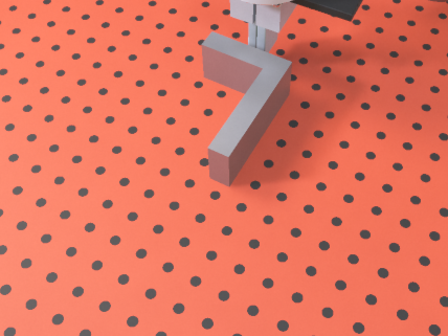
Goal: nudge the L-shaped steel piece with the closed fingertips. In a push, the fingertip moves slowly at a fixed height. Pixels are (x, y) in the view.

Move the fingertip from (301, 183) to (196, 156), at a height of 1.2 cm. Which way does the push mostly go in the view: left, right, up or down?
left

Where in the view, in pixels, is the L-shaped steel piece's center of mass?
(246, 99)

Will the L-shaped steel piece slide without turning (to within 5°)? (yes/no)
no
